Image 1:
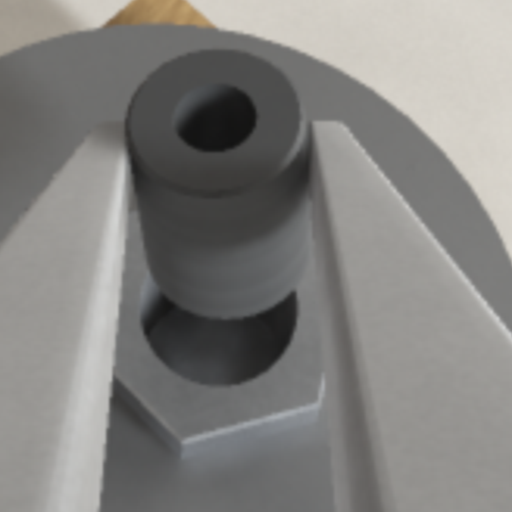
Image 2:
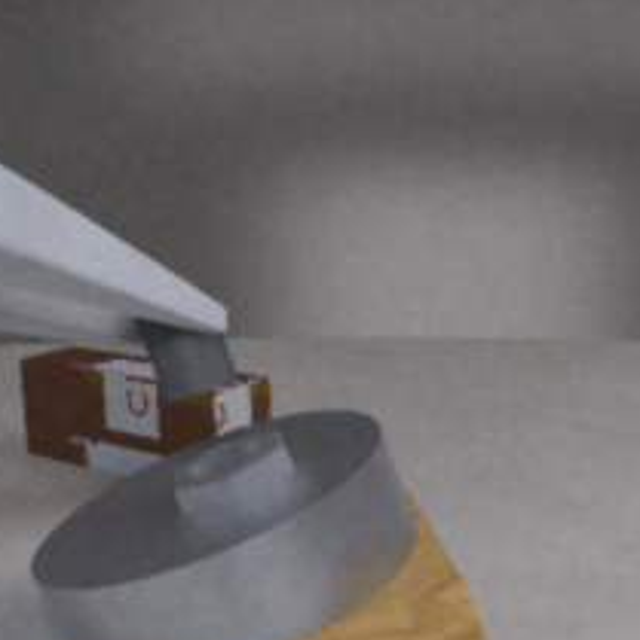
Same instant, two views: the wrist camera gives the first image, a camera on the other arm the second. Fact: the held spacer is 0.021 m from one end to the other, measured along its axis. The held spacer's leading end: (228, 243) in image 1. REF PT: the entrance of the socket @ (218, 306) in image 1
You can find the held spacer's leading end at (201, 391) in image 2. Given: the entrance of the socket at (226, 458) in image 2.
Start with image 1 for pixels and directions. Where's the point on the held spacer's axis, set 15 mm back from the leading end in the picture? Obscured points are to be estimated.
(219, 154)

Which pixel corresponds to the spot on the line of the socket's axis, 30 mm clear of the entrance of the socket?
(231, 193)

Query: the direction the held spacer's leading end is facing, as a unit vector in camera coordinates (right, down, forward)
[0.06, 0.72, 0.69]

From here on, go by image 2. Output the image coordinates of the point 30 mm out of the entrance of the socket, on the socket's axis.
(171, 330)

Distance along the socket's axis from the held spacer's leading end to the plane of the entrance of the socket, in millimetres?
16 mm

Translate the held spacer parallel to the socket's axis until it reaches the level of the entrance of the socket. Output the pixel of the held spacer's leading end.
(229, 456)

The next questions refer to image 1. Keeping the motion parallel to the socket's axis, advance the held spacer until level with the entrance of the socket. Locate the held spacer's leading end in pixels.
(221, 298)

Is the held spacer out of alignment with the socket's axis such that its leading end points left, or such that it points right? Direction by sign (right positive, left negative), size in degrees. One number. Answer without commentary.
7

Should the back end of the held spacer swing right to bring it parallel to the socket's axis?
yes

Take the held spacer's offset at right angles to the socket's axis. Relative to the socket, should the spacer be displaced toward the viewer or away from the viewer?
Toward the viewer

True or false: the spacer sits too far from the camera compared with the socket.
True

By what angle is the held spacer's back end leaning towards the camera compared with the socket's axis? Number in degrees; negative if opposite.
-10

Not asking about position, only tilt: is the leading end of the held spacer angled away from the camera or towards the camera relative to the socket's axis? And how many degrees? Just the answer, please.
towards, 10 degrees

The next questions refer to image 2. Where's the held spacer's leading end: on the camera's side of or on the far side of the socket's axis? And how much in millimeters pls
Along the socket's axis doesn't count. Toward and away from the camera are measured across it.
0 mm
